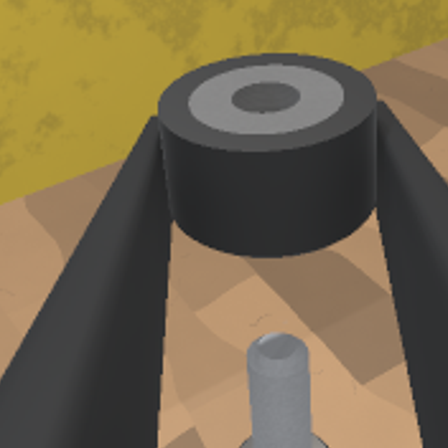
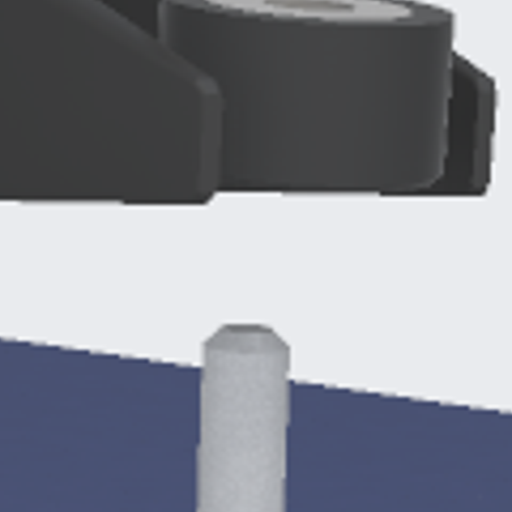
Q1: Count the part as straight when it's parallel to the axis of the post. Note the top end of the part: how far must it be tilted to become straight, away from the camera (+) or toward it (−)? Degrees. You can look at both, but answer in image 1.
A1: -2°
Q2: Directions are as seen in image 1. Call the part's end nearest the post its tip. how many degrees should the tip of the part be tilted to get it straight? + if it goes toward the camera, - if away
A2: -2°
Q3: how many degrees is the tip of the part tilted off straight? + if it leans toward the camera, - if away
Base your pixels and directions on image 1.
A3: +2°
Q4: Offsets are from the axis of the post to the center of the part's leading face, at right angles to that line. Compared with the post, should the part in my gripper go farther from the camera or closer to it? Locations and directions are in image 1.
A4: It should go closer to the camera.
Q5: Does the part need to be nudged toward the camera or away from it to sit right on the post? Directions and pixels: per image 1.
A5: Toward it
